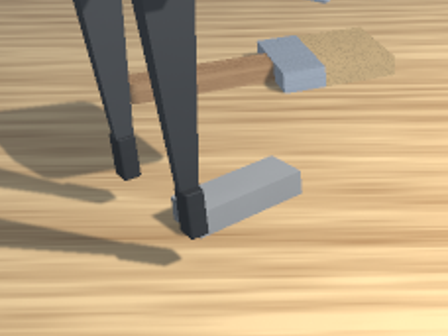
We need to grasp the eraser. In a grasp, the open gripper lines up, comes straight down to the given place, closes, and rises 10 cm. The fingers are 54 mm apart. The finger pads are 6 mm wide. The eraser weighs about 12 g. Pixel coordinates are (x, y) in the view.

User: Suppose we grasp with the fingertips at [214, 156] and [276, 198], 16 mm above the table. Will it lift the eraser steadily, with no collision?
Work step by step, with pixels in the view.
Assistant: Way in: clear.
Between the pads: nothing. They close 4 mm short of it.
Answer: No
